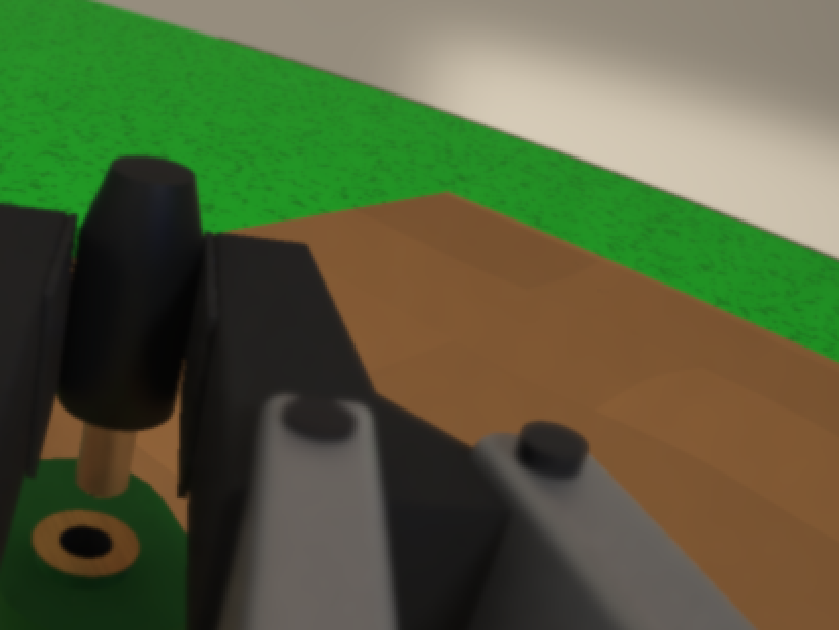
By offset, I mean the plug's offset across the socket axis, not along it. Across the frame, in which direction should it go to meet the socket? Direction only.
left
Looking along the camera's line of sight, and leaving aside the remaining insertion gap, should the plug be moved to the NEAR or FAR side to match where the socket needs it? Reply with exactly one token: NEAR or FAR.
NEAR
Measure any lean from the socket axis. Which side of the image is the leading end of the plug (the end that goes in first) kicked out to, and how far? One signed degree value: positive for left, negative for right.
2°
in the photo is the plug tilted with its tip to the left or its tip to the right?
left
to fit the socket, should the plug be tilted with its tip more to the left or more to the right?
right
